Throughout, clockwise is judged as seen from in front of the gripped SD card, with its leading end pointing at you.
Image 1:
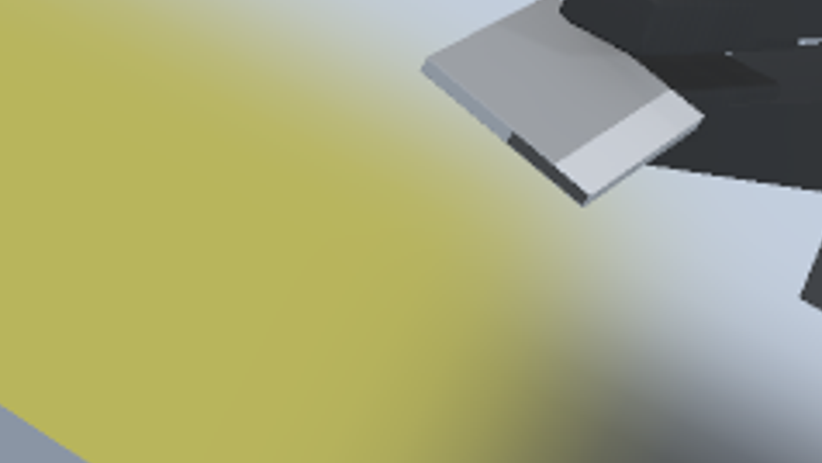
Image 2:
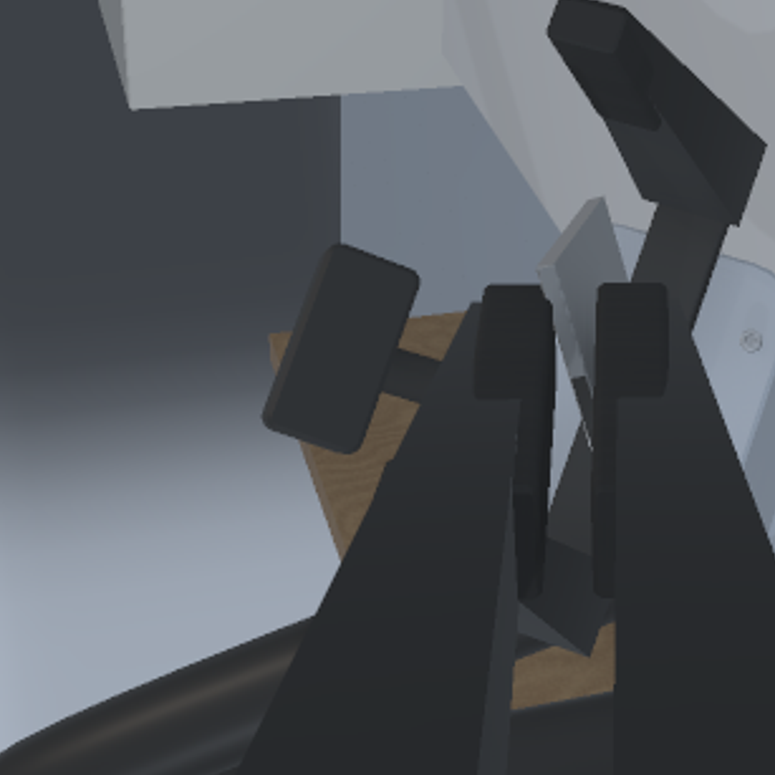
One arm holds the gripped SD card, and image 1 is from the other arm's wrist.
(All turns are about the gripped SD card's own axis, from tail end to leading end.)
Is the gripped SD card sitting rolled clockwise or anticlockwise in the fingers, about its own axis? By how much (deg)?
clockwise, 15 deg
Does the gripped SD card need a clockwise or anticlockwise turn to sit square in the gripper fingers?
anticlockwise
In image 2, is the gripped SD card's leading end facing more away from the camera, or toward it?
away
